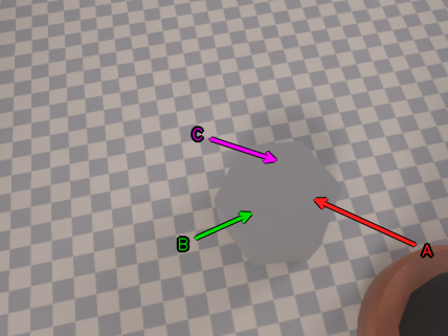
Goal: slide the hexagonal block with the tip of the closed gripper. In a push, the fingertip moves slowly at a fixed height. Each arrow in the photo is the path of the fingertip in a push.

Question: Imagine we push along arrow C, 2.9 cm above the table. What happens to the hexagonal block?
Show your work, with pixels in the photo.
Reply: The push goes from (211, 139) to (274, 159).
In the photo, it goes mostly right.
The center of mass is at (276, 205). Projected to the push's height, it's at (277, 198).
The push's line passes above the center of mass.
Pushing right, above the center of mass, turns it clockwise.
Answer: It slides, and turns clockwise by about 25° (seen from above).
